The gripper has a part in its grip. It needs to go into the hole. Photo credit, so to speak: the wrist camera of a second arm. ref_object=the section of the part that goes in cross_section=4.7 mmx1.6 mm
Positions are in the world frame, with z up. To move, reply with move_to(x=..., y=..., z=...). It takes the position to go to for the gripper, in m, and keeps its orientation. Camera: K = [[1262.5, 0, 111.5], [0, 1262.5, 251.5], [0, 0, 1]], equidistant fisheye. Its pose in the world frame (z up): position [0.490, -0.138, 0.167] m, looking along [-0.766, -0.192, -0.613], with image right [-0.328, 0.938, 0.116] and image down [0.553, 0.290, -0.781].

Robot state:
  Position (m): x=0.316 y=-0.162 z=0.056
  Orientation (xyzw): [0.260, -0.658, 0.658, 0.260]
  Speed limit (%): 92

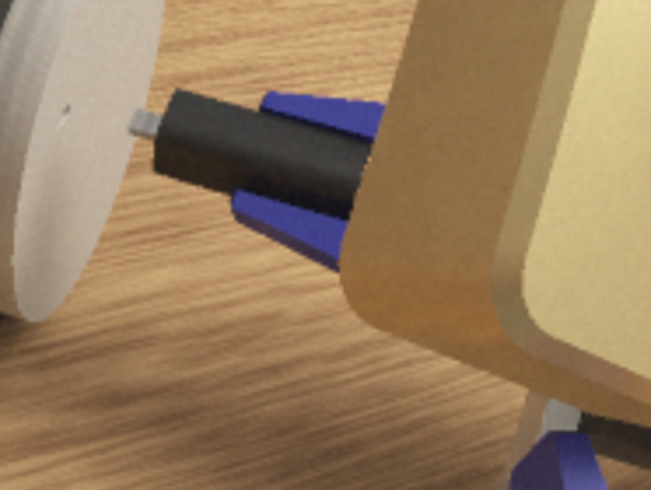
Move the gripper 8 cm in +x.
move_to(x=0.396, y=-0.162, z=0.056)
